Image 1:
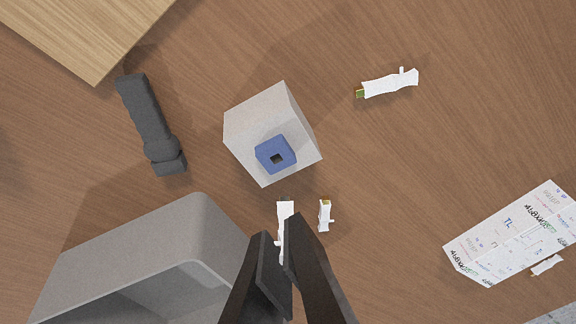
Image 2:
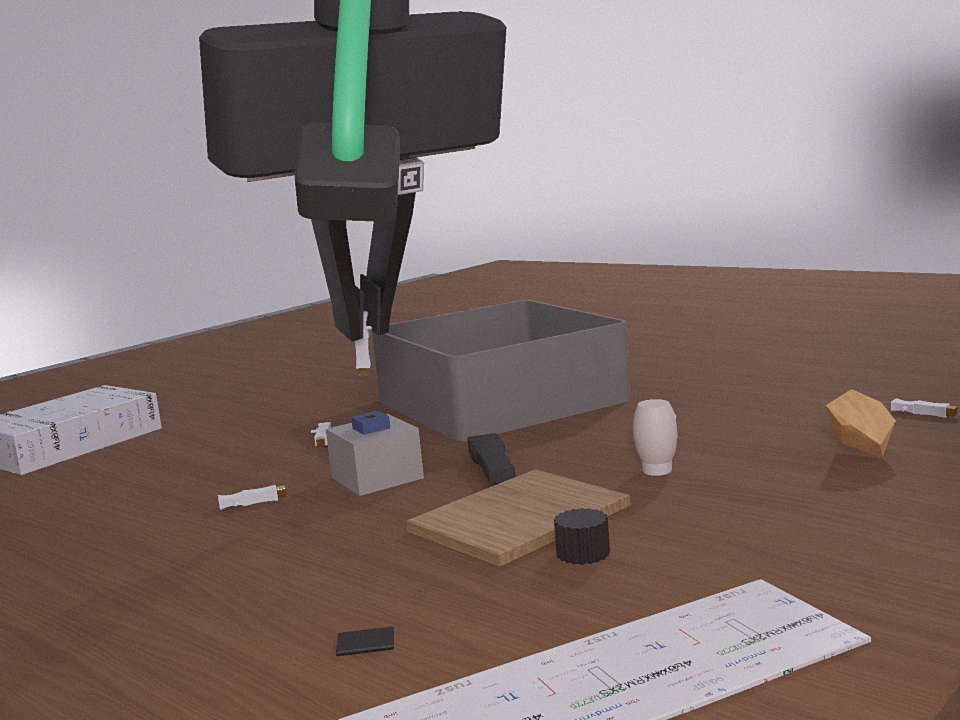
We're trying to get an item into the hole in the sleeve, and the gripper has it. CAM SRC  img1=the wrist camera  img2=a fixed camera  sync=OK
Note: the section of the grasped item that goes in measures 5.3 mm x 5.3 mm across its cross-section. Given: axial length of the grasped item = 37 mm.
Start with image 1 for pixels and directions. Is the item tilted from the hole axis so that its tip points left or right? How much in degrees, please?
right, 3 degrees
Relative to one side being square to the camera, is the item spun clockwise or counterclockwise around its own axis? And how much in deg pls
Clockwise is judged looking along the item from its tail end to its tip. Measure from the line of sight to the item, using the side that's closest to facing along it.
Unclear from this view: somewhere between 12 degrees clockwise and 20 degrees counterclockwise. A closer look or another angle would help.
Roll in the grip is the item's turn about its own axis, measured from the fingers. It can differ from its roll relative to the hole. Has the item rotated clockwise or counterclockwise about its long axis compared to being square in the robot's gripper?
clockwise
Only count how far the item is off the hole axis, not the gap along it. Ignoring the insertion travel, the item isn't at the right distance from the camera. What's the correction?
Bring it closer to the camera.
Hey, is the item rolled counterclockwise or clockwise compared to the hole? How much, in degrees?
Can't tell exactly from this view: probably between 56 degrees clockwise and 25 degrees clockwise. A closer look or another angle would help.
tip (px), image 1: (284, 200)
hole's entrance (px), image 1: (276, 158)
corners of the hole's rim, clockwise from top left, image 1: (269, 157), (278, 153), (283, 160), (274, 164)
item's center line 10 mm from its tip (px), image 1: (285, 213)
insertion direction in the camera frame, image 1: [-0.13, -0.63, 0.77]
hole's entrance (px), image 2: (370, 416)
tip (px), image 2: (363, 374)
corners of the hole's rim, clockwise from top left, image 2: (363, 416), (372, 414), (376, 416), (367, 418)
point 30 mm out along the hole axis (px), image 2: (364, 367)
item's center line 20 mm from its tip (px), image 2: (361, 341)
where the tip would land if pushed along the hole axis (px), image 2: (368, 413)
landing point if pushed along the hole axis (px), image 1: (279, 168)
